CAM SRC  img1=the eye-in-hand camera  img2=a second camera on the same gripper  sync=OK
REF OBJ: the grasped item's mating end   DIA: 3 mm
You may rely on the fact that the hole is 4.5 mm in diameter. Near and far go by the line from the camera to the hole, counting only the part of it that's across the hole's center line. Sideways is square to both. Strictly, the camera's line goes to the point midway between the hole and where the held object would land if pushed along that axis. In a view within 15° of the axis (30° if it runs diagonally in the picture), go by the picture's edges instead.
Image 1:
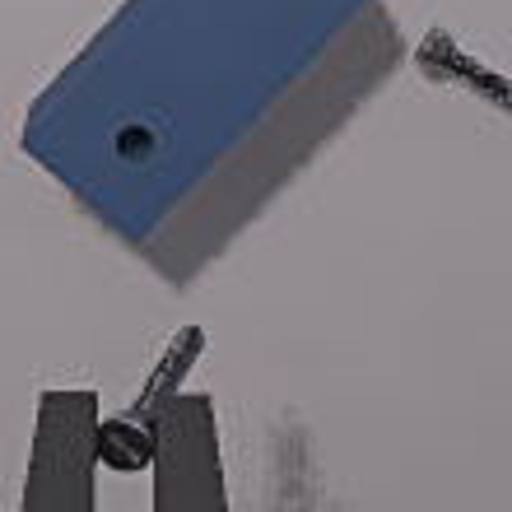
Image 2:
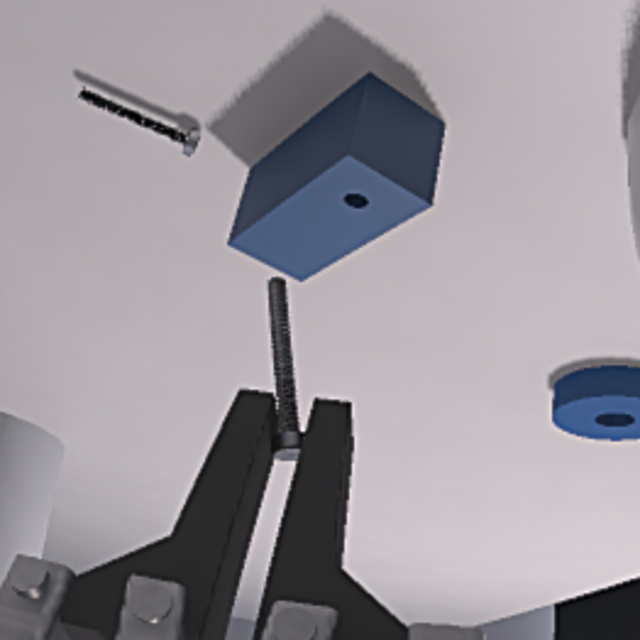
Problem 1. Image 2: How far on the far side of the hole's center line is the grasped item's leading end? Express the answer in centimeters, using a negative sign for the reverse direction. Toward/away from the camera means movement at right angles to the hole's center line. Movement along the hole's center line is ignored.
-1.21

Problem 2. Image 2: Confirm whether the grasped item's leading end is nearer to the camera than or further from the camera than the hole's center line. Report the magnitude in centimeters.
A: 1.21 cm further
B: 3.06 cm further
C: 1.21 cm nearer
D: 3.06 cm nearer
C

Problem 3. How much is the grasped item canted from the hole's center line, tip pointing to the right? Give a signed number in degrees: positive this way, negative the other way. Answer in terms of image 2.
-15

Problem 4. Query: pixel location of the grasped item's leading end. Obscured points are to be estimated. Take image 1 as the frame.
(193, 336)

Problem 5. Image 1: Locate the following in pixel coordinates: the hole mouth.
(134, 143)

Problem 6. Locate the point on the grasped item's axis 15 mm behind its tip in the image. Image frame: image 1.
(156, 395)

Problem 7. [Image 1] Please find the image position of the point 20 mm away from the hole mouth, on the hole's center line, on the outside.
(134, 196)

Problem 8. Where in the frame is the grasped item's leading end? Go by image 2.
(276, 281)

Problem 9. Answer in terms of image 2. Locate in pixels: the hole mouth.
(355, 200)

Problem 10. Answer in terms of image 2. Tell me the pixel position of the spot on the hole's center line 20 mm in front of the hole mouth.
(335, 301)

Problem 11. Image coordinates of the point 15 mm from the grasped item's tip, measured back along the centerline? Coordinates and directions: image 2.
(284, 375)

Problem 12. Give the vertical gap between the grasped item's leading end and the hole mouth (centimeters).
2.50

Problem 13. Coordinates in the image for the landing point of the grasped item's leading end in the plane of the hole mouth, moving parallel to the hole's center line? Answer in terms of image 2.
(311, 147)

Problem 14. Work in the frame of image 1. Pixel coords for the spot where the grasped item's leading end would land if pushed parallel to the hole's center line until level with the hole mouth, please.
(186, 254)
